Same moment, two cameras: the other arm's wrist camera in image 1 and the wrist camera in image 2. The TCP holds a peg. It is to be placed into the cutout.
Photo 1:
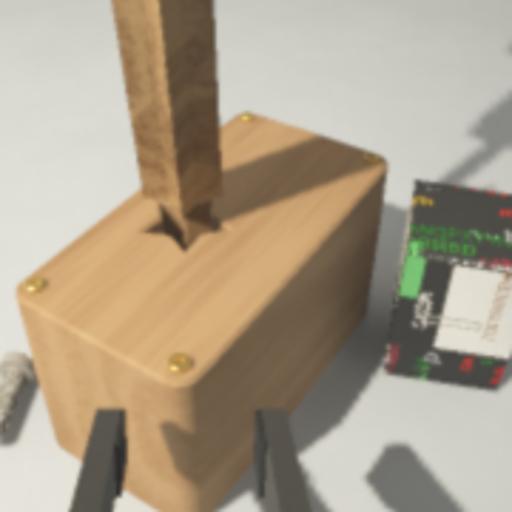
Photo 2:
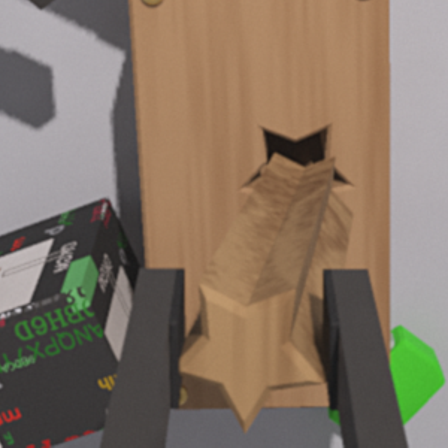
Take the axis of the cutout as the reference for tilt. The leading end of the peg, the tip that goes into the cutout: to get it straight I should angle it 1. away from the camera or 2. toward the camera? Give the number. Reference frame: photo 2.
2
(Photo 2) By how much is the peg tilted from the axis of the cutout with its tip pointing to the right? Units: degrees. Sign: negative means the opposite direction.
6
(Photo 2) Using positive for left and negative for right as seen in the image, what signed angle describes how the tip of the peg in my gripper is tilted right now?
-6°
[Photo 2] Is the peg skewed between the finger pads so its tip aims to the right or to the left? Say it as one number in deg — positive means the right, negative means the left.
8
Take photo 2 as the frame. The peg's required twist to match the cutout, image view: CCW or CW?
CCW
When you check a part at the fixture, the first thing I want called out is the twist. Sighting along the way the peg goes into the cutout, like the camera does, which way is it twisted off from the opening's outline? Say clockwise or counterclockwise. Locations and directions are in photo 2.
clockwise
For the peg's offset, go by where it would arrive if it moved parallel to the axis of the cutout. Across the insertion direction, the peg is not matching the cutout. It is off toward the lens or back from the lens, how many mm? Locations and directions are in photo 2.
Back from the lens, 2 mm.
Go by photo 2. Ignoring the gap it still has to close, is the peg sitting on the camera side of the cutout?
No
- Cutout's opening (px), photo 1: x=185, y=220
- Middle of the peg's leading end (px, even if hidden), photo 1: x=183, y=190
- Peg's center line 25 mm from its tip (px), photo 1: x=176, y=123
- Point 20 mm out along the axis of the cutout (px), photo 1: x=182, y=159
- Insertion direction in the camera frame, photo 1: [0.06, 0.78, 0.62]
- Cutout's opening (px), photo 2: x=296, y=171
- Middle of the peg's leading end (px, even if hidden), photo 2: x=304, y=194
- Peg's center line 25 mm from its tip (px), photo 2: x=293, y=224
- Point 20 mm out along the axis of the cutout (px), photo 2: x=300, y=211
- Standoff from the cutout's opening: 9 mm
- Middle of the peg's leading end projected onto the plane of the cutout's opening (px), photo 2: x=303, y=178
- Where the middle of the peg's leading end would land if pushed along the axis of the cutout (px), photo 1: x=184, y=215
